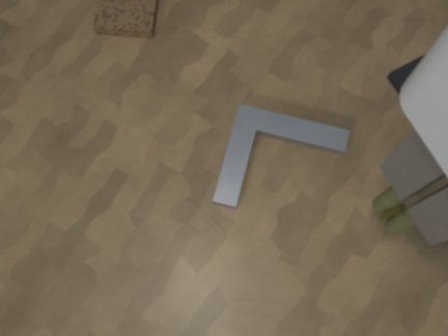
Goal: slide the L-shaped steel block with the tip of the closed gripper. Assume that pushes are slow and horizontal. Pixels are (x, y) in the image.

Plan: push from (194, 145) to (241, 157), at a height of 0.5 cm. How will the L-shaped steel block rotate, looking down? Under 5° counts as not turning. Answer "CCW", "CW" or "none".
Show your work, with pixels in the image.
In the image, it goes mostly right.
The center of mass is at (268, 144).
The push's line passes below the center of mass.
Pushing right, below the center of mass, turns it counterclockwise.
Answer: CCW
